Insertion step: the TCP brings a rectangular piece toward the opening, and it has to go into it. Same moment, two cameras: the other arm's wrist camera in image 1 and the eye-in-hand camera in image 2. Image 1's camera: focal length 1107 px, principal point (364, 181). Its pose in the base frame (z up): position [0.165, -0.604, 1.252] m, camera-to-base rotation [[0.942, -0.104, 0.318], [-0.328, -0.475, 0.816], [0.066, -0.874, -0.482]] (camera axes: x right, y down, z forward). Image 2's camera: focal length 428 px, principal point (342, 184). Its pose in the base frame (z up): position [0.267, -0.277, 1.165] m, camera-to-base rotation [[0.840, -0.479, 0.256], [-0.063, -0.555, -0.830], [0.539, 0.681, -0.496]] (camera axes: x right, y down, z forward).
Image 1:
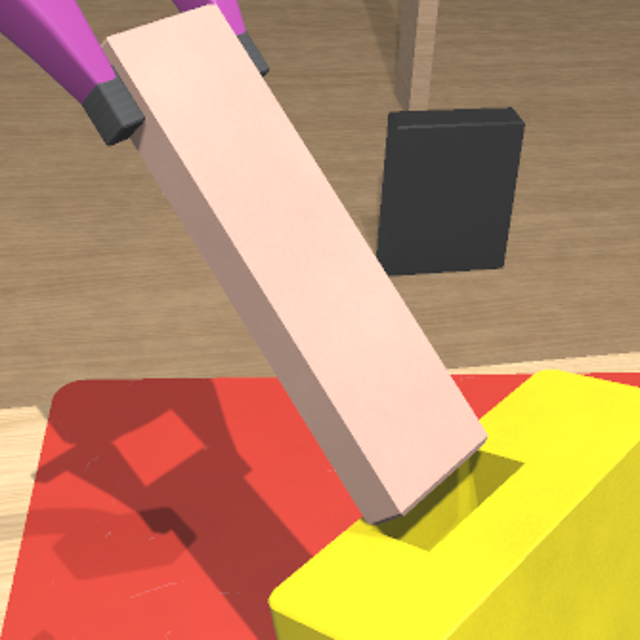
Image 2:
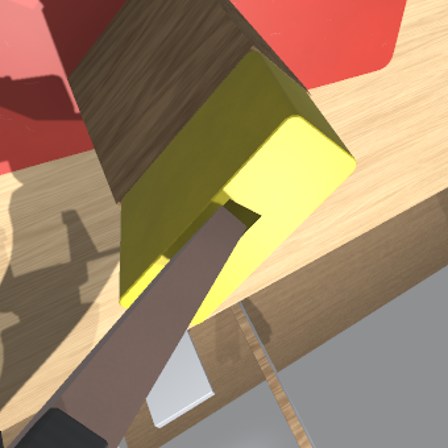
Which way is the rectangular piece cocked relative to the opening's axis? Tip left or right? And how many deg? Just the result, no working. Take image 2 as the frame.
Right, 21°
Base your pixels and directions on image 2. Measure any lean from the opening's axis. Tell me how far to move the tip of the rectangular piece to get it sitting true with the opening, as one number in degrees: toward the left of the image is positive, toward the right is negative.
21°
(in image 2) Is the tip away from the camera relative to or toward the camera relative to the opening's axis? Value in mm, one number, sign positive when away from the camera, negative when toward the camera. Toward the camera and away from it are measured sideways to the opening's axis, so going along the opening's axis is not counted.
-1.6
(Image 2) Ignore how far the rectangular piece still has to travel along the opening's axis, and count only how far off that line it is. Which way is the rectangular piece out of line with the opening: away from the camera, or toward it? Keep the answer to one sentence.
It is out of line toward the camera.
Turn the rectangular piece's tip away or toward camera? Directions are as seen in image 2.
toward
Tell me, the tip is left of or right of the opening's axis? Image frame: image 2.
Left
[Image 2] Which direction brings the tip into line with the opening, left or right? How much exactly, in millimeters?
Right, 3.5 mm
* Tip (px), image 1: (432, 483)
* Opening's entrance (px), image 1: (449, 495)
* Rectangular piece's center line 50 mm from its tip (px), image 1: (319, 302)
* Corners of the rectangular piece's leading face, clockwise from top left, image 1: (377, 525), (457, 453), (484, 443), (404, 515)
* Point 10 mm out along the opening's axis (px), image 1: (443, 458)
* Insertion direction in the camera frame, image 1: [0.17, 0.94, 0.29]
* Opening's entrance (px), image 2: (216, 238)
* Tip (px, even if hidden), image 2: (208, 243)
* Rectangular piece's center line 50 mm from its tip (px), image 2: (155, 314)
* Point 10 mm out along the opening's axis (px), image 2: (220, 255)
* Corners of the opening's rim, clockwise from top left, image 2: (229, 198), (261, 215), (204, 274), (170, 262)
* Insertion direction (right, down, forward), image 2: [-0.37, -0.57, 0.73]
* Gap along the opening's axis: 3.1 mm
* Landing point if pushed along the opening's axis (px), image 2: (207, 237)
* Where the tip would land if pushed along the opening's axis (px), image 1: (434, 494)
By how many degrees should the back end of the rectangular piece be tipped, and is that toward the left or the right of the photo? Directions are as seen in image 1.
22°, toward the right.
